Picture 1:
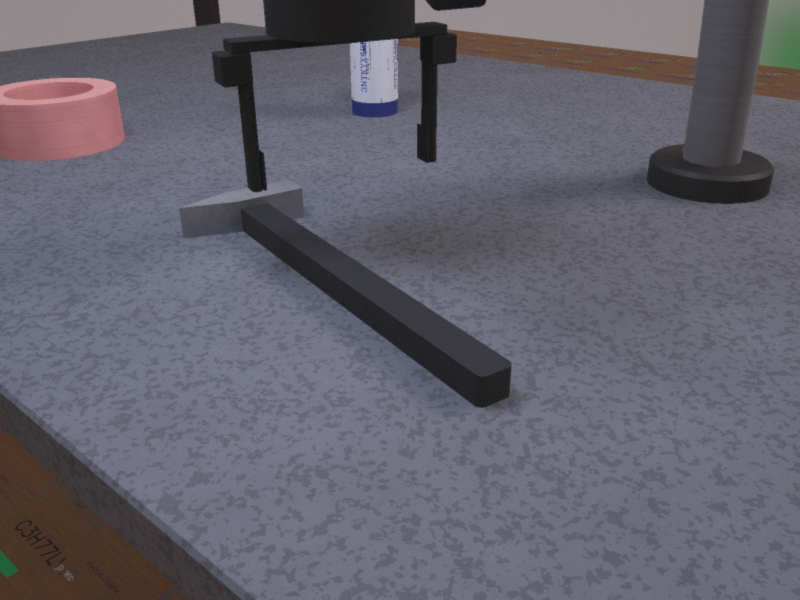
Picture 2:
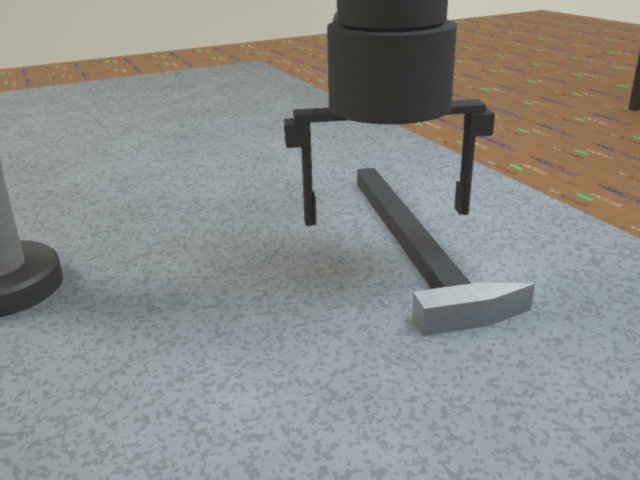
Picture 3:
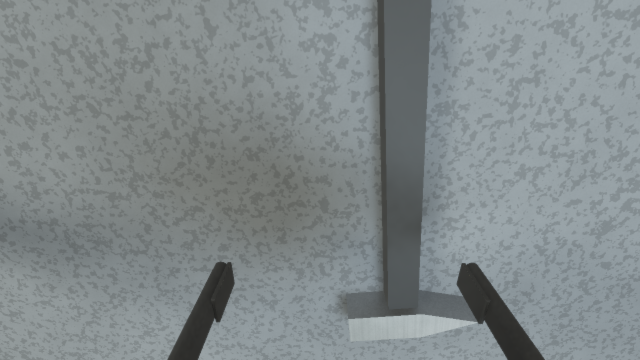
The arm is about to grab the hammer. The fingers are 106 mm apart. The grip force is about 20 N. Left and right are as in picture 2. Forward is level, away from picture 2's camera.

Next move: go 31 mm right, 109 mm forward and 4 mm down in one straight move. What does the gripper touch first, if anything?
Nothing
